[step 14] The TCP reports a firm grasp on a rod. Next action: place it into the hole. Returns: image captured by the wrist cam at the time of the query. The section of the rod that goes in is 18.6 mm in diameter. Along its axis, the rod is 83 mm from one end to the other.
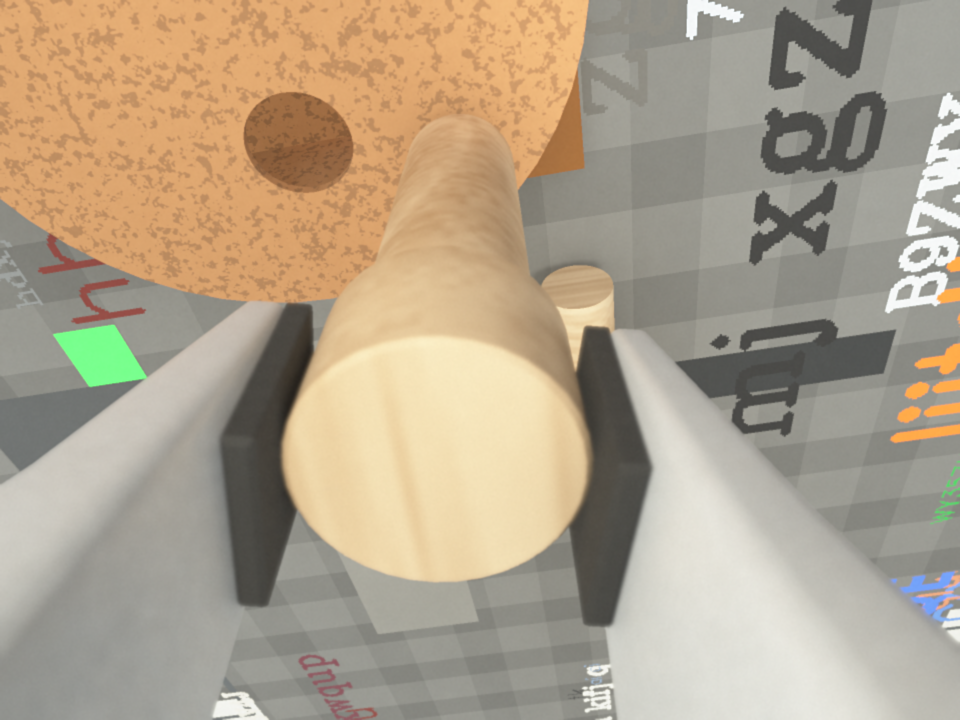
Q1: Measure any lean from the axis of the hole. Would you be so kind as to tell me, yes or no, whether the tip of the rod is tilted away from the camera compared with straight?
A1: Yes

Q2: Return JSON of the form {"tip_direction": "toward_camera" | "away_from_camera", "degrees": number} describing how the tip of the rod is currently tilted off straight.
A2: {"tip_direction": "away_from_camera", "degrees": 10.7}

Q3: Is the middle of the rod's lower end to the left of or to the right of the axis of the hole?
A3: right

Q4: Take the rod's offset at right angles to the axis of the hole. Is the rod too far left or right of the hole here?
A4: right

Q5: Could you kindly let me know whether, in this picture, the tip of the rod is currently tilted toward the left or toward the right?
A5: The tip is tilted toward the right.
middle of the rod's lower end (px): (460, 169)
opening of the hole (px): (299, 144)
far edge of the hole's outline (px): (297, 192)
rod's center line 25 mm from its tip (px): (456, 219)
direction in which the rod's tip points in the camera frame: [0.00, -0.51, 0.86]
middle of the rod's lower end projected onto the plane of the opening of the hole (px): (458, 151)
